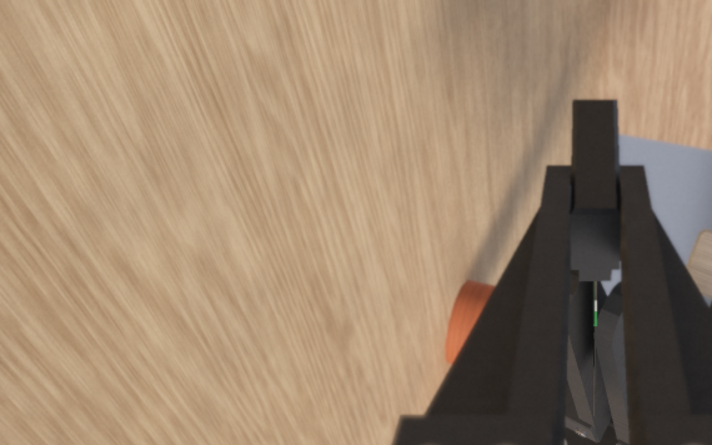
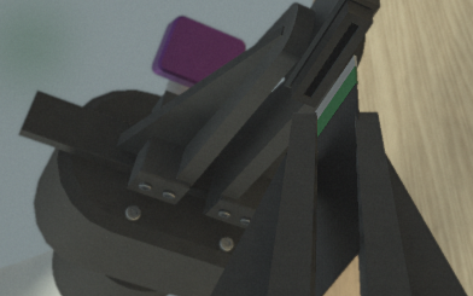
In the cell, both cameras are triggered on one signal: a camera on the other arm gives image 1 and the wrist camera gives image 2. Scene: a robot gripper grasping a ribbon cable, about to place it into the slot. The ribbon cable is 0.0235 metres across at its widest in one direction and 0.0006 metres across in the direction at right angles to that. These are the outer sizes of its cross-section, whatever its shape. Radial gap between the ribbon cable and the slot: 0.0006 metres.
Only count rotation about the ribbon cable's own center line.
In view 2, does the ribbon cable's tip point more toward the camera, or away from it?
away

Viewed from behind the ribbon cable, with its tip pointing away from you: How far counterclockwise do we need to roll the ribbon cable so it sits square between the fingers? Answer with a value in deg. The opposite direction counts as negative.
29
